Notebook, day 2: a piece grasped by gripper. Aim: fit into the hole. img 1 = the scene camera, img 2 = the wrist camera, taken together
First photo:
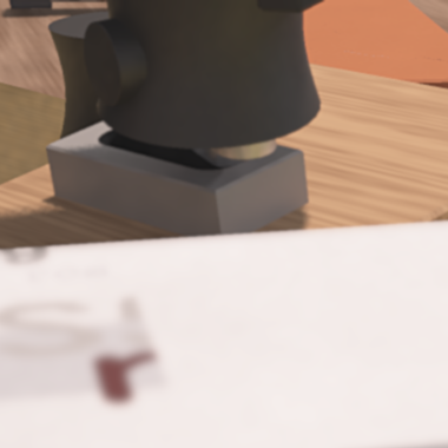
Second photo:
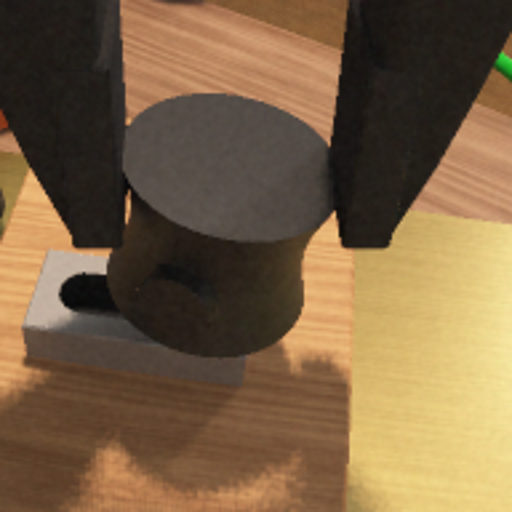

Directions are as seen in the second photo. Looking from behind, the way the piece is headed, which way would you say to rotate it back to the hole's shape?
Counterclockwise.
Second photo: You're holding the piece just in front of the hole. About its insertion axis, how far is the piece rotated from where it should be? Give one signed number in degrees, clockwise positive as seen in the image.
+15°
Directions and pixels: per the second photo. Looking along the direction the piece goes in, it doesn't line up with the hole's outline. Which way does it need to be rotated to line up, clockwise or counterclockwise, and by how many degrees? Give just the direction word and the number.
counterclockwise 15
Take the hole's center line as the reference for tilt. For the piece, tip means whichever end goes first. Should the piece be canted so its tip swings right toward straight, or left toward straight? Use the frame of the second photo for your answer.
Right
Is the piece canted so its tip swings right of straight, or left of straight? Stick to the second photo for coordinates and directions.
Left
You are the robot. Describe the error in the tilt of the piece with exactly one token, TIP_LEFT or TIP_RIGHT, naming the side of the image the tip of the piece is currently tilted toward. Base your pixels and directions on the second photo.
TIP_LEFT
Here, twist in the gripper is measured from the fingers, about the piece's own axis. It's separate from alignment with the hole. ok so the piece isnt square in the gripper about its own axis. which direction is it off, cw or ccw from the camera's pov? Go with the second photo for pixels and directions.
cw
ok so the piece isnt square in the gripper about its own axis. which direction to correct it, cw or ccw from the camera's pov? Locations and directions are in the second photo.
ccw
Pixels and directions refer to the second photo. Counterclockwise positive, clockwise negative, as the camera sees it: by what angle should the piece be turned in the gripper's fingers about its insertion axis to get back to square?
23°
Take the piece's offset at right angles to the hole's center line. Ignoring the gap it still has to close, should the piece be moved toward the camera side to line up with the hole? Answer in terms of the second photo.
No
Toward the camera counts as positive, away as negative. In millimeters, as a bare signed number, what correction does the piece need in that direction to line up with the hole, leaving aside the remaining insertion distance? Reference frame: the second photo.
-2.4
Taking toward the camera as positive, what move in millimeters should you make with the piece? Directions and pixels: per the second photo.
-2.4 mm
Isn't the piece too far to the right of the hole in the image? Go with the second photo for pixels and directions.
Yes
